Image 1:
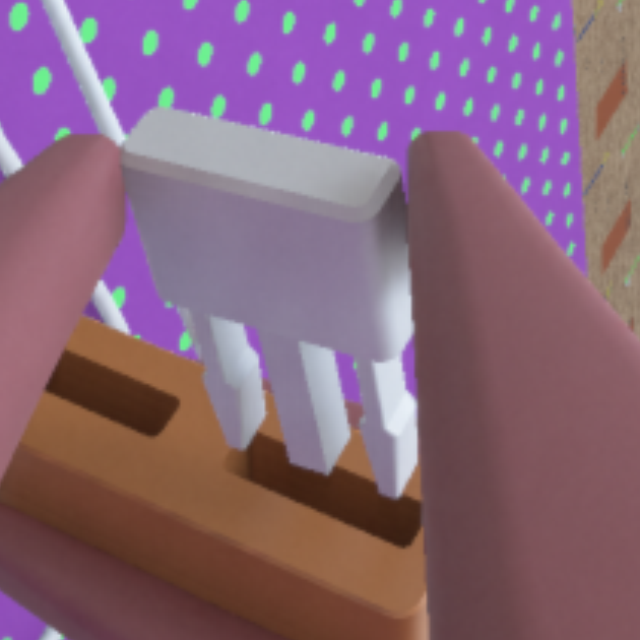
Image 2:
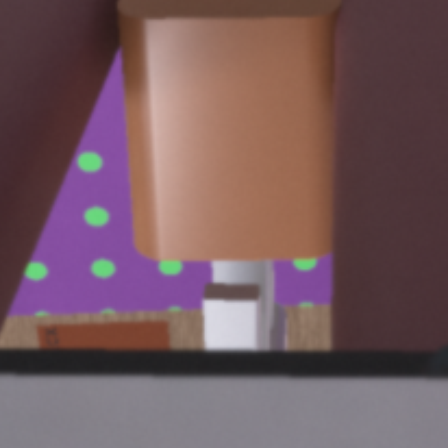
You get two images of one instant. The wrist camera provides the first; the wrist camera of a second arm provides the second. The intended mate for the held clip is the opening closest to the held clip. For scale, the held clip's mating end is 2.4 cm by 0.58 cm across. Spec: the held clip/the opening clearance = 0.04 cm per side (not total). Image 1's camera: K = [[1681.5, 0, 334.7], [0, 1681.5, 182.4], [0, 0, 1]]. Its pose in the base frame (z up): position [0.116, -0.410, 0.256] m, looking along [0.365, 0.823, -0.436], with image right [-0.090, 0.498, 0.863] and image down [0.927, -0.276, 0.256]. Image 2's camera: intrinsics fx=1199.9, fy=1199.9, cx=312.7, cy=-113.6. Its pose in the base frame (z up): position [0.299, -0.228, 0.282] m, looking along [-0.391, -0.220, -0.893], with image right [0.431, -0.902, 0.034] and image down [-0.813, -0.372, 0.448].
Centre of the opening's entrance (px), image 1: (324, 487)
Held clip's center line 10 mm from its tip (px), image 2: (242, 294)
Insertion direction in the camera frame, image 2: [-0.01, -0.94, -0.33]
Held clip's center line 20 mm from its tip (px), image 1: (294, 335)
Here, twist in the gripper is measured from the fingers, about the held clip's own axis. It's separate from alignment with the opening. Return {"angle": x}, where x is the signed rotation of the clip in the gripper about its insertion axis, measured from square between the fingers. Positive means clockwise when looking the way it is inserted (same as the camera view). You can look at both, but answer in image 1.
{"angle": 24.9}
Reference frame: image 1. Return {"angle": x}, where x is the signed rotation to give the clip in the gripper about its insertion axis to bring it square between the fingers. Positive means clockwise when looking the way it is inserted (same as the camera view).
{"angle": -24.9}
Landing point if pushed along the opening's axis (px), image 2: (237, 166)
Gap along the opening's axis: 7.7 mm
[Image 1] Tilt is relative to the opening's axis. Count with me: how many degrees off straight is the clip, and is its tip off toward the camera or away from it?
4.2 degrees, toward the camera.
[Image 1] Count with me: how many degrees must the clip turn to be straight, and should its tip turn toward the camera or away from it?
4.2 degrees, away from the camera.
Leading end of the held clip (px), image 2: (239, 227)
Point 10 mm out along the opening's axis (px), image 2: (237, 244)
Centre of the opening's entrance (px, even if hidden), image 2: (235, 166)
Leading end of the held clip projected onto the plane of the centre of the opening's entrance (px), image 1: (323, 488)
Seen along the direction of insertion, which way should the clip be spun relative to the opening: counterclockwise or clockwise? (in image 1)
It should be spun clockwise.
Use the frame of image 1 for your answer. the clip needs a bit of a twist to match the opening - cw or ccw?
cw
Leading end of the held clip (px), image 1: (321, 451)
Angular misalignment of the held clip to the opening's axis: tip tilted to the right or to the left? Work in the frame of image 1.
Right
